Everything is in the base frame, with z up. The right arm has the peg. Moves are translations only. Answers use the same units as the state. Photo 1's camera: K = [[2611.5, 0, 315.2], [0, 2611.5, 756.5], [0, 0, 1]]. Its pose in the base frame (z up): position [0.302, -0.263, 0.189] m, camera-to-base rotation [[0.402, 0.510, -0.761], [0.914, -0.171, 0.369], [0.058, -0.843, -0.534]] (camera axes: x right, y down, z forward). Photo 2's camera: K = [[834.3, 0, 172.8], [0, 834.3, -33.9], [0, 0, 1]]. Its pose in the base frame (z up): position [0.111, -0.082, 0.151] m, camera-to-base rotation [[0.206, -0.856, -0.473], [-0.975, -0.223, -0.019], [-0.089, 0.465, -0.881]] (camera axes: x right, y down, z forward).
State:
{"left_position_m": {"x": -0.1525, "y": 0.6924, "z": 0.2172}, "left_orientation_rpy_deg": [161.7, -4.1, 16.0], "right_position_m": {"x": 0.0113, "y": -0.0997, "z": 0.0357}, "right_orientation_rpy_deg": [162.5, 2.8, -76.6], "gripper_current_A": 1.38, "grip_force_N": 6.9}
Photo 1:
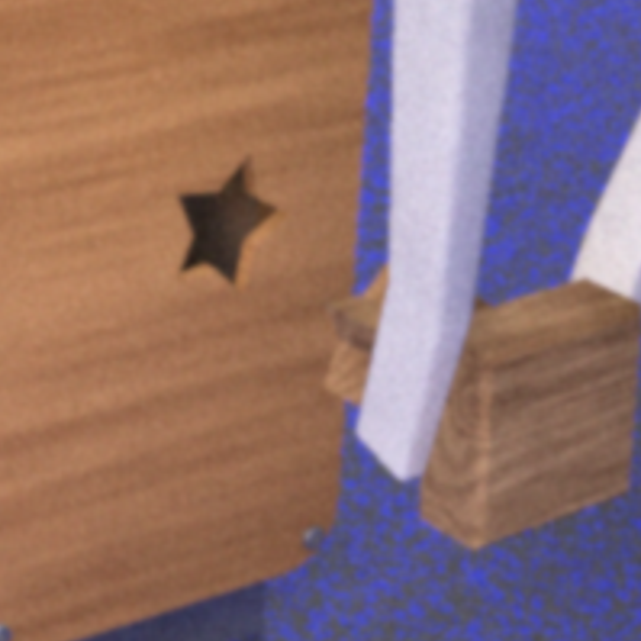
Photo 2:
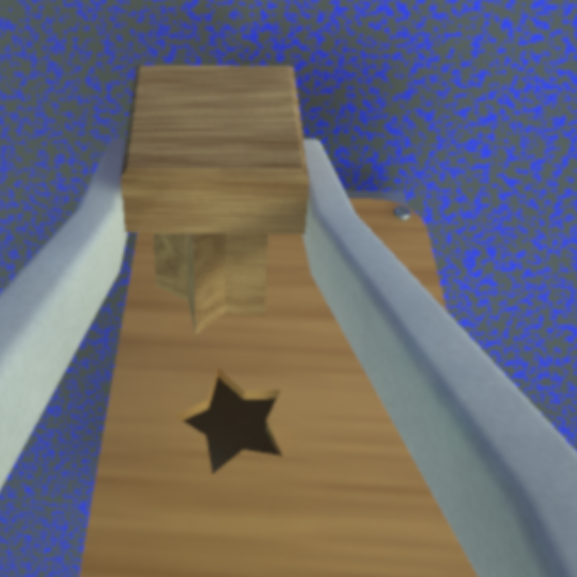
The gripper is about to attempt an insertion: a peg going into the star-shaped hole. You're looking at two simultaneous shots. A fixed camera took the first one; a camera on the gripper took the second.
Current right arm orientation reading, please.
[162.5, 2.8, -76.6]

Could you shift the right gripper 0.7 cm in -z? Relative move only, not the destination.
{"x": 0.0000, "y": 0.0000, "z": -0.0070}
